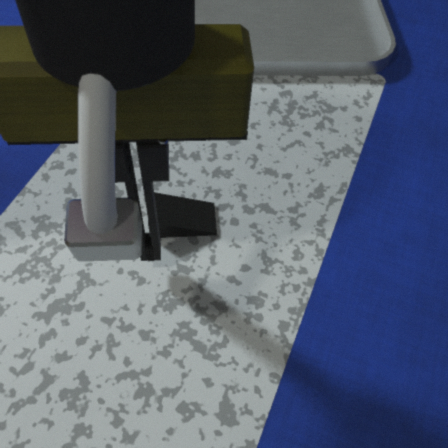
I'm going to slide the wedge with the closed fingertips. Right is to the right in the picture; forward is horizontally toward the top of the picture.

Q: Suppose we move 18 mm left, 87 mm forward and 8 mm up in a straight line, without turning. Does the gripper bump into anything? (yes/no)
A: yes
